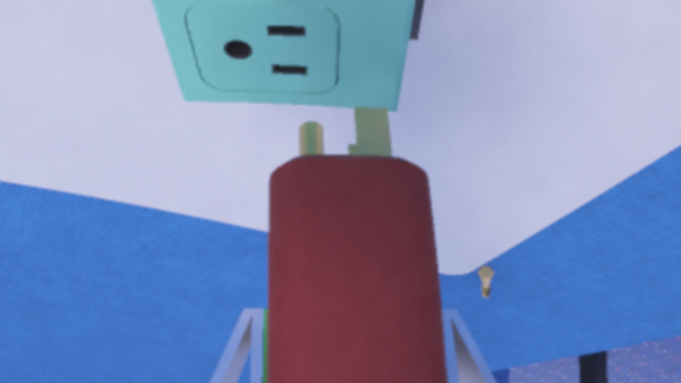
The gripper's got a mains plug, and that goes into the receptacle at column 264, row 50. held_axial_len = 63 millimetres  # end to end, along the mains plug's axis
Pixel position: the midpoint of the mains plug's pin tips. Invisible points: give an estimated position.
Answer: (340, 127)

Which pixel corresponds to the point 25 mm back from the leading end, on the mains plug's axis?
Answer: (346, 239)

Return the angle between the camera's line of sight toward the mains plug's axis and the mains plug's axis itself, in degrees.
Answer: 54

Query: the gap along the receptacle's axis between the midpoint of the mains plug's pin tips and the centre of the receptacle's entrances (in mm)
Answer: 20.1

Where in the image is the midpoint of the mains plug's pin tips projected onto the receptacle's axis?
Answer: (252, 121)

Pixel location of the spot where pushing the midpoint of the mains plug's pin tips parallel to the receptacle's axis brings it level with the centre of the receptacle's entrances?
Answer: (346, 54)

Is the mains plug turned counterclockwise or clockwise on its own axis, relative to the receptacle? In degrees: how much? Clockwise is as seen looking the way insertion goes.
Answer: 3 degrees clockwise

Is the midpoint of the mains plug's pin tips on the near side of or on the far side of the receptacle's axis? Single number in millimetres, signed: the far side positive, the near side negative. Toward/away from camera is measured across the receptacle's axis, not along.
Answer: -1.8

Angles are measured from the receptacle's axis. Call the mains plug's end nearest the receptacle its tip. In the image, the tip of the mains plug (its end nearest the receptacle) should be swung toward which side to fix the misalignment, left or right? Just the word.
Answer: right

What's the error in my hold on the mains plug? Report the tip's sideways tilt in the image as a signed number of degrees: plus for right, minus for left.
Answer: -6°

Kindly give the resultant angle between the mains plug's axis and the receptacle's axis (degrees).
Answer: 6
